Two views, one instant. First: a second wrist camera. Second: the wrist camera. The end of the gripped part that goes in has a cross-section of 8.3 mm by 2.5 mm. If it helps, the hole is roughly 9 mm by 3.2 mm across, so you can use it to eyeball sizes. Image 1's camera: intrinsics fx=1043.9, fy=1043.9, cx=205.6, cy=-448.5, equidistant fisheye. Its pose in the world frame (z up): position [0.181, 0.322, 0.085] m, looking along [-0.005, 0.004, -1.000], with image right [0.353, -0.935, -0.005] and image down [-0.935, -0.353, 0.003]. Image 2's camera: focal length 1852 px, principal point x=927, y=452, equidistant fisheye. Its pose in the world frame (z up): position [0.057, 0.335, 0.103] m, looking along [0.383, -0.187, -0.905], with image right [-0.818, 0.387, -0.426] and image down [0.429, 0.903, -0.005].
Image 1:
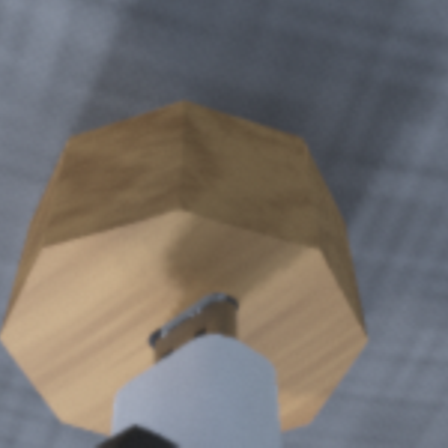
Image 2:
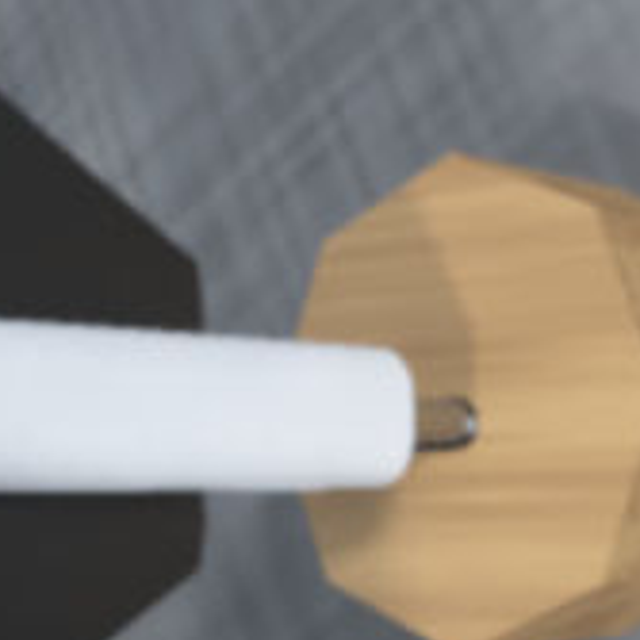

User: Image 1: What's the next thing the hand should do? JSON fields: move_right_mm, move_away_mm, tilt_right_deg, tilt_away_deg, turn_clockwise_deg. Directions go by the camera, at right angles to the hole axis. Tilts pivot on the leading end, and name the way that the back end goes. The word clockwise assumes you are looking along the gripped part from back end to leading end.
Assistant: {"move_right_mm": -0.2, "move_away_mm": -0.1, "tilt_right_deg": 0, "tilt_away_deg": 0, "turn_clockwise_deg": 0}
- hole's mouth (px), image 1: x=192, y=324
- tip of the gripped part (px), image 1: x=195, y=326
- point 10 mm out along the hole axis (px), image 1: x=190, y=408
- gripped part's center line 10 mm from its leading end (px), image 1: x=194, y=410
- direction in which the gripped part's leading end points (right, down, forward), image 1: [0.00, 0.00, 1.00]
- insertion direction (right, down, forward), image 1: [0.01, 0.00, 1.00]
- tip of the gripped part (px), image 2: x=418, y=422
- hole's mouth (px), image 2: x=421, y=425
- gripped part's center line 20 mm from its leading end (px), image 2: x=171, y=415
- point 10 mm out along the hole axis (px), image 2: x=306, y=422
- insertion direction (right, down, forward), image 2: [0.43, 0.00, 0.90]
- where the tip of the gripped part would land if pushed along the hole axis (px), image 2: x=420, y=422
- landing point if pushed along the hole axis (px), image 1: x=195, y=325
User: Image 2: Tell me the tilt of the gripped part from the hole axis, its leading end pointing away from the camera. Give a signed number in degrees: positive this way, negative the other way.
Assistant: 0
